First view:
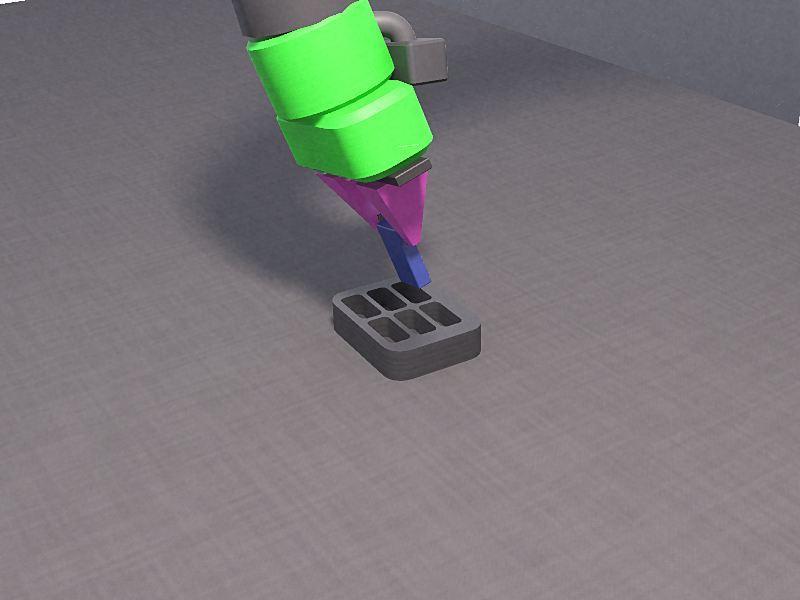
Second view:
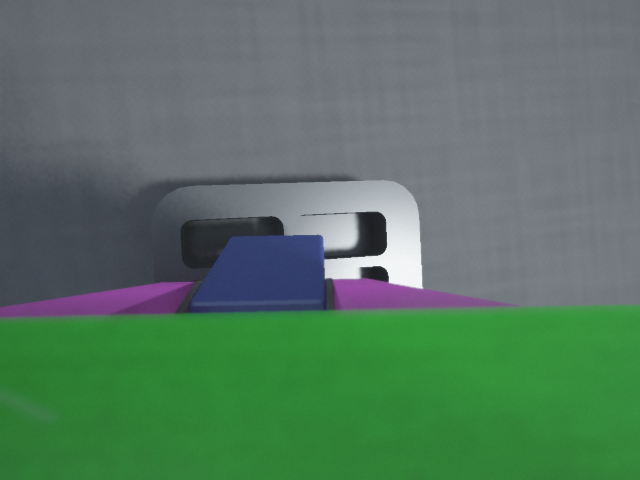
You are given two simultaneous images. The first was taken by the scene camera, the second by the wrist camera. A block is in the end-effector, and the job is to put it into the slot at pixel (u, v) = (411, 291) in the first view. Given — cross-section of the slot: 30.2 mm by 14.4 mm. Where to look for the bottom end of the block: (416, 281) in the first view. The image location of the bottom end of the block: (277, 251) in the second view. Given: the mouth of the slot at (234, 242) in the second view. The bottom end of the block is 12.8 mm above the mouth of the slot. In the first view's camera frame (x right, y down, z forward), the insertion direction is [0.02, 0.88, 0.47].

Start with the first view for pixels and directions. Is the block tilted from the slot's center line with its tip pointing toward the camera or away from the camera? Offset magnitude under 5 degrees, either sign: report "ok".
ok
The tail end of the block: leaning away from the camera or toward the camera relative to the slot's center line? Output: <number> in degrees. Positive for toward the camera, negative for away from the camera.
-3
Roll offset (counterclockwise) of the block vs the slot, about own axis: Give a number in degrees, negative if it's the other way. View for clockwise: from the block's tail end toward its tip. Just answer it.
0
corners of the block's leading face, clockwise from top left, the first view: (401, 281), (412, 274), (431, 281), (420, 288)
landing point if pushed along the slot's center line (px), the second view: (272, 249)
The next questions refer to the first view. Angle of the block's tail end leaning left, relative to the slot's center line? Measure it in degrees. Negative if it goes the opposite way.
+21
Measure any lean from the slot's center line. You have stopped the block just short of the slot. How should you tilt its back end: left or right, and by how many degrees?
Right, 21°
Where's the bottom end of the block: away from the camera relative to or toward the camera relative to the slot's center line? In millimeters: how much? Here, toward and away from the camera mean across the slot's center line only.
toward, 11 mm
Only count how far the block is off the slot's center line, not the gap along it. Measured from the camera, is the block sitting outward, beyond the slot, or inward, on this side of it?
Inward
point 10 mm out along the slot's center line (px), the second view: (234, 242)
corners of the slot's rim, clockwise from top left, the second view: (179, 220), (282, 215), (285, 262), (182, 269)
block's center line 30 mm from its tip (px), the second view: (264, 300)
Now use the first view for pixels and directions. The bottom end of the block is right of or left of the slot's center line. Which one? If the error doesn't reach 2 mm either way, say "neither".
right
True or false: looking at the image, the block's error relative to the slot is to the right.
True
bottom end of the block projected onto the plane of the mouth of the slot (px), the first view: (416, 300)
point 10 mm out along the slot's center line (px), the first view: (410, 277)
